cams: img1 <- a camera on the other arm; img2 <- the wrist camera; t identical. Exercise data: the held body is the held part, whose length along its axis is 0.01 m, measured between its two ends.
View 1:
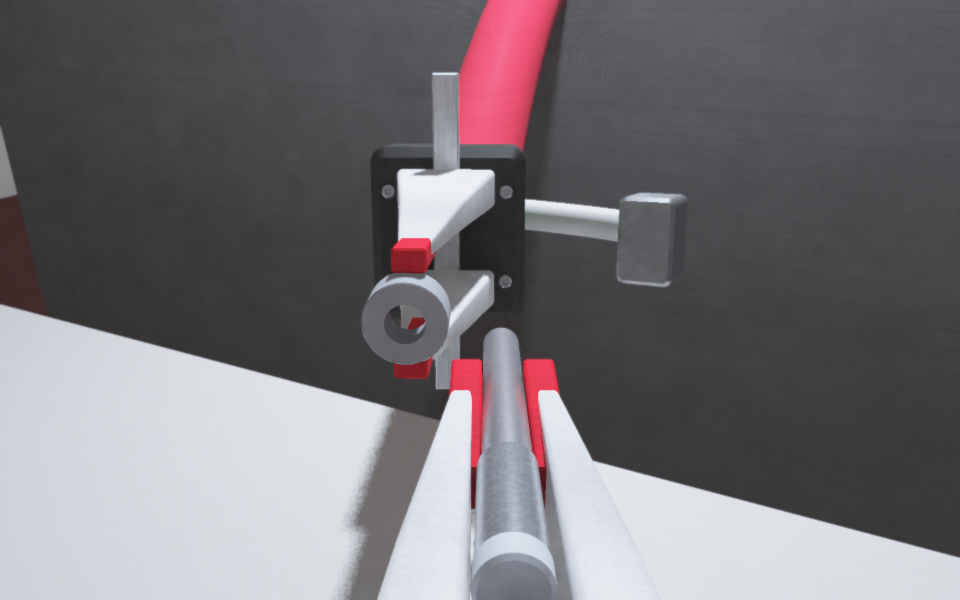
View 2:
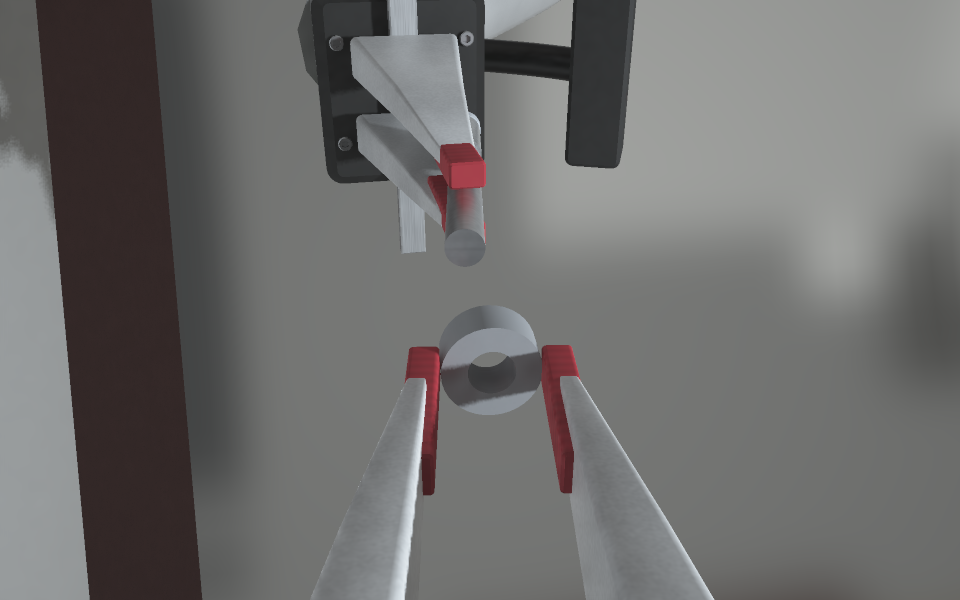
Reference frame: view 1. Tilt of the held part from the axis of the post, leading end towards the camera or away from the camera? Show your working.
Leading end at (404,324)
10 mm back along its center line: (409,310)
If it were straight, that would be at (409,313)
The difference has a component of 3.0 px towards the camera
At about 4.05 px/mm, that's 3.0 / 4.05 = 0.7 mm
Its tail end leans asin(0.7 / 10) = 4° that way, so its leading end points away from the camera
Answer: away

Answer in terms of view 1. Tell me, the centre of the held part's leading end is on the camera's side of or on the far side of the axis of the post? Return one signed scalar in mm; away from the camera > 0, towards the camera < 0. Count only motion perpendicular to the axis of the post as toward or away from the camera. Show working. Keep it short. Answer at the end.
View 1: leading end at (404,324), post at (500,344)
View 2: leading end at (487,347), post at (464,248)
Let g be the gap along the axis, d the offset away from view 1's camera, and s the offset to the right in view 1
s ≈ -22.1 mm
In view 1 it looks 5.5 mm out along the axis: 0.3 g - 0.93 d - 0.21 s = 5.5
In view 2 it looks 20.2 mm out along the axis: 0.4 g + 0.15 d - 0.9 s = 20.2
Solving: g = 1.0 mm, d = -0.6 mm
Answer: -0.6

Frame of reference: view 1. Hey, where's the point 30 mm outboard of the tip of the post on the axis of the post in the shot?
(499,310)

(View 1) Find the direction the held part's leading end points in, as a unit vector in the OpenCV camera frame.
[-0.02, 0.31, -0.95]

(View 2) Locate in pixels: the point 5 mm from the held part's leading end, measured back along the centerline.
(489,360)

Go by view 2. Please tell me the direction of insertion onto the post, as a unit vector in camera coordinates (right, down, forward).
[-0.02, -0.46, 0.89]

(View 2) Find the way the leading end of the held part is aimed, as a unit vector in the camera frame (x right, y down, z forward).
[-0.09, -0.45, 0.89]

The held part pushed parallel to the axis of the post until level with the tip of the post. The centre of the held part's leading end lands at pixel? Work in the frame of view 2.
(486,345)

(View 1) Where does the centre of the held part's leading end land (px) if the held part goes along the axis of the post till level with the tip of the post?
(404,325)

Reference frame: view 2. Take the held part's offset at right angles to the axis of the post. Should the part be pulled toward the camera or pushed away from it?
pulled

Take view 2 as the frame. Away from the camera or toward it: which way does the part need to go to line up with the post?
toward
